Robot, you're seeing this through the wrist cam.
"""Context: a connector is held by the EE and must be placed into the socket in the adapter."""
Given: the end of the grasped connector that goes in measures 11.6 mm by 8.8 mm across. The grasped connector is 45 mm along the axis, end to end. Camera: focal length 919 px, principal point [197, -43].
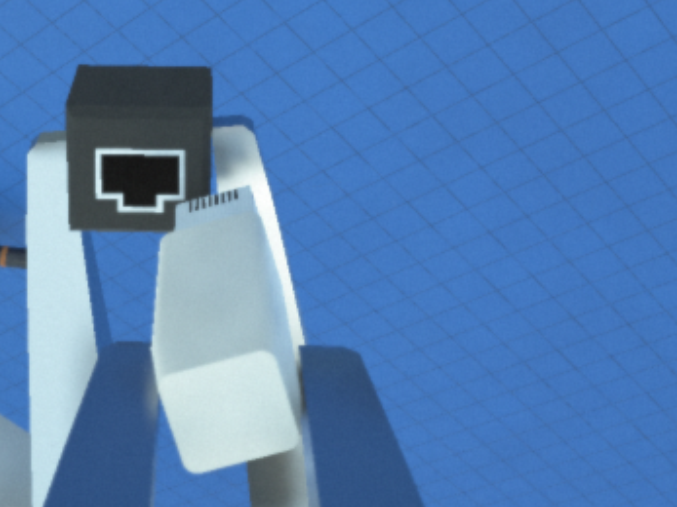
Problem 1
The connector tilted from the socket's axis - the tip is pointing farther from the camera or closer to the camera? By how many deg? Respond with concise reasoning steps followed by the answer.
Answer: If it were straight, the connector would be seen about 33° from end-on
It's seen about 26° from end-on
Its back end leans 33 - 26 = 7° closer to the camera, so its tip points farther from the camera
So: Farther, 7 degrees

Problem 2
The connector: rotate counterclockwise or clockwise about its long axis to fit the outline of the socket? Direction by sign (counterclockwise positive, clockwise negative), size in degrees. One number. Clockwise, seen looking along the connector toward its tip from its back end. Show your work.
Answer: Across its tip, its midline runs from [182, 223] to [256, 203]
Matched to the socket, that would run from [180, 212] to [257, 213]
So it's rolled about 17° counterclockwise
So: -17

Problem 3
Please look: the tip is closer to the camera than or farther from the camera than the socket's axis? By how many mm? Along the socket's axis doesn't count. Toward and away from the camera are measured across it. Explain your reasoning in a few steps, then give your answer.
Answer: Tip at [219, 213], socket at [140, 174]
Gap along the axis ≈ 2.1 mm
Pushed straight in, it lands at [219, 205]
Its miss has a component of 27.5 px farther from the camera
Scale that way ≈ 5.77 px/mm
Offset = 27.5 / 5.77 = 4.8 mm
So: Farther, 4.8 mm
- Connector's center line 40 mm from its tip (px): [227, 383]
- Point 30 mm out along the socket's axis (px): [123, 304]
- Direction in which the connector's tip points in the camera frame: [0.00, -0.19, 0.98]
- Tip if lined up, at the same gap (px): [139, 181]
